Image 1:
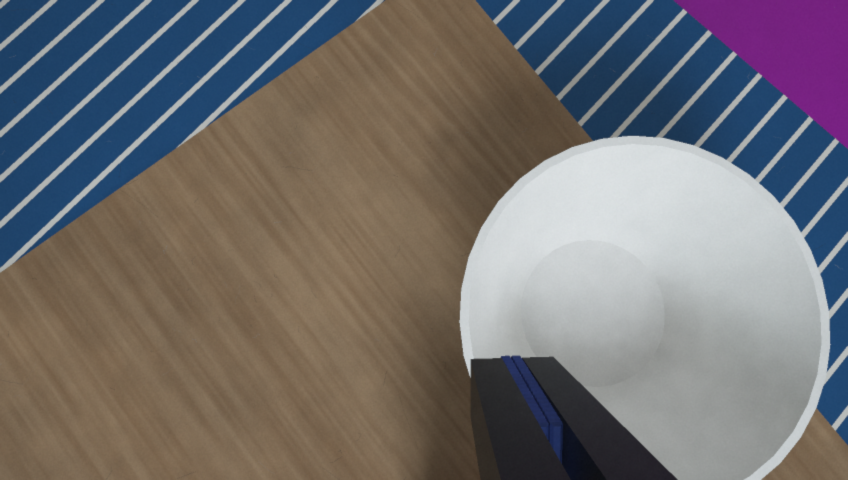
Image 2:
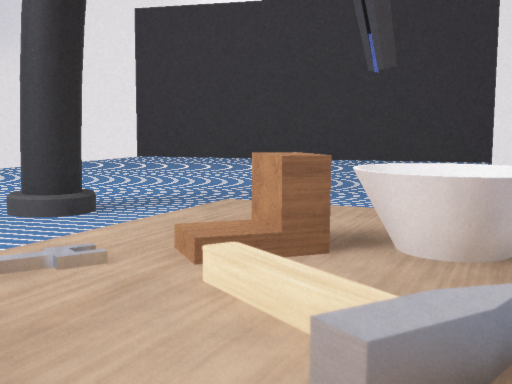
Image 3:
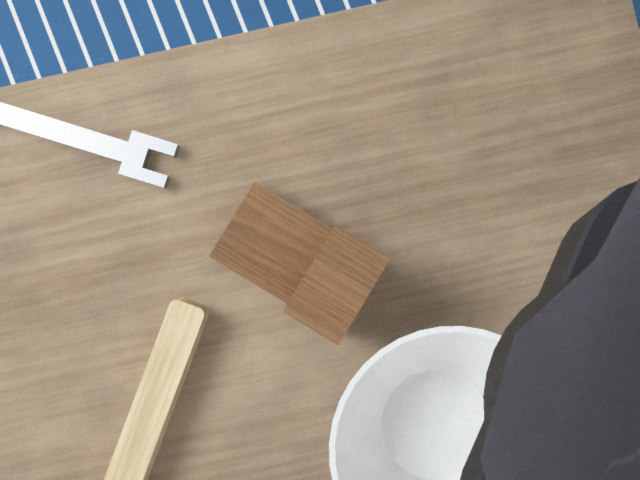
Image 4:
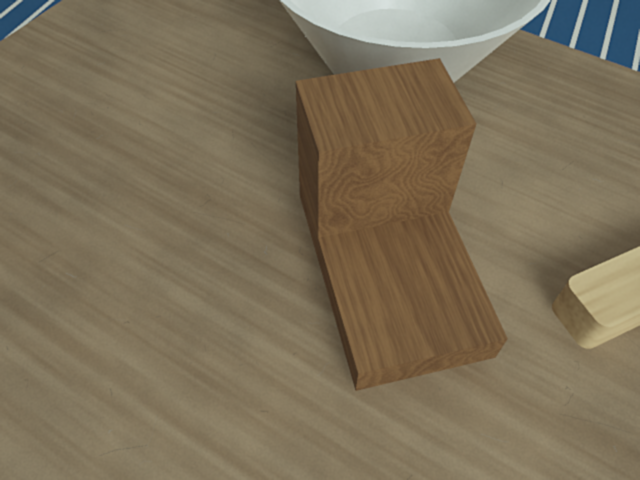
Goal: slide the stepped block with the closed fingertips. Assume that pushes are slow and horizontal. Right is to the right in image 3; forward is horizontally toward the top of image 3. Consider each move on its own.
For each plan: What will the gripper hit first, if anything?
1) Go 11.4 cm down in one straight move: The bowl
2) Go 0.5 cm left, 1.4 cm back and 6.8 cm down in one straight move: Nothing
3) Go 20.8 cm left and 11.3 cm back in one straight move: Nothing
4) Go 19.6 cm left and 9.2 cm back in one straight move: Nothing
